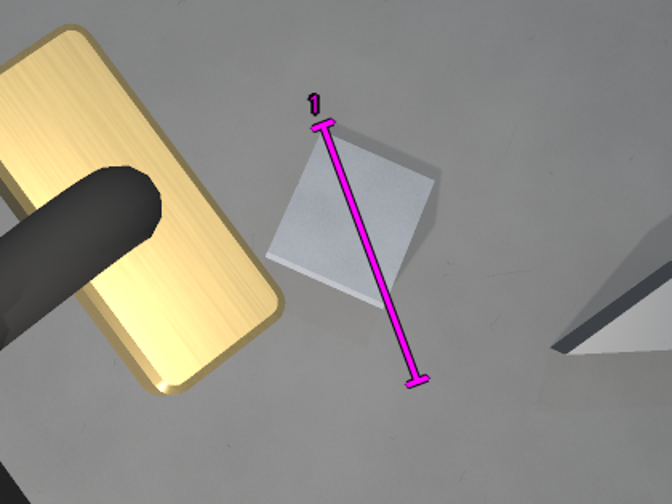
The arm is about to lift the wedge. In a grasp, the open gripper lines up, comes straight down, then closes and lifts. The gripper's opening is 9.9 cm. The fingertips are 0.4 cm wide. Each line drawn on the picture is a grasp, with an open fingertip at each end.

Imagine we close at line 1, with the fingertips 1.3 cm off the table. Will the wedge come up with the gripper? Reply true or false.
false
